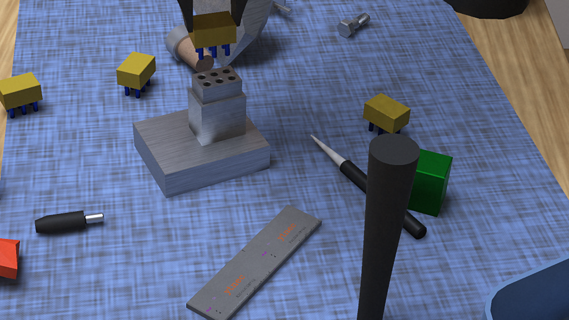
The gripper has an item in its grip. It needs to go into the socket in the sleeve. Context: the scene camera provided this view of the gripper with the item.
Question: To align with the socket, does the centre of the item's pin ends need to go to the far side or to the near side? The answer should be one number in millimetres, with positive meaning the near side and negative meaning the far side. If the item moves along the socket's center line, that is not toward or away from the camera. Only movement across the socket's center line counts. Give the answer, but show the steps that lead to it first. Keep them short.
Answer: Lower end at (212, 53), socket at (216, 77)
Gap along the axis ≈ 11.9 mm
Pushed straight in, it lands at (212, 69)
Its miss has a component of 7.5 px to the far side
Scale that way ≈ 0.93 px/mm
Offset = 7.5 / 0.93 = 8.1 mm
=> 8.1

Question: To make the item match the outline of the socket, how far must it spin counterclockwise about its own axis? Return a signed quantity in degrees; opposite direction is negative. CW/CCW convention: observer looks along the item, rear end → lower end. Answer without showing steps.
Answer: 9

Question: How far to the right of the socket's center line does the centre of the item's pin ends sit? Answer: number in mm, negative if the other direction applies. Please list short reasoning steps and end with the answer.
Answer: Lower end at (212, 53), socket at (216, 77)
Gap along the axis ≈ 11.9 mm
Pushed straight in, it lands at (212, 69)
Its miss has a component of 3.9 px left
Scale that way ≈ 1.67 px/mm
Offset = 3.9 / 1.67 = 2.3 mm
=> -2.3

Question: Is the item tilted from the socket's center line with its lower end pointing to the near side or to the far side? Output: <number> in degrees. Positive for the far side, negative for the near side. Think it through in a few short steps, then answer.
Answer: Lower end at (212, 53)
20 mm back along its center line: (211, 24)
If it were straight, that would be at (212, 23)
The difference has a component of 0.1 px to the near side
At about 0.89 px/mm, that's 0.1 / 0.89 = 0.1 mm
Its rear end leans asin(0.1 / 20) = 0° that way
=> 0

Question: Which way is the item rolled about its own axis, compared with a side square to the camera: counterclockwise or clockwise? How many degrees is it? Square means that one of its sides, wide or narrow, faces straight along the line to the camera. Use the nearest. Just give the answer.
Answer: 13 degrees counterclockwise

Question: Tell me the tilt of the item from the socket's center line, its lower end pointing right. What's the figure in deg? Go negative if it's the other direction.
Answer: 1

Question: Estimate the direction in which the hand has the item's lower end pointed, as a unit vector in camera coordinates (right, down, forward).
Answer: [-0.03, 0.77, 0.63]

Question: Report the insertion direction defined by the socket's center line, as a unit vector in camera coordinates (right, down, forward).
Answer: [-0.04, 0.78, 0.63]

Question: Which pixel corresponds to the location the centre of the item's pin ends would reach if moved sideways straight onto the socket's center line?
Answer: (216, 60)
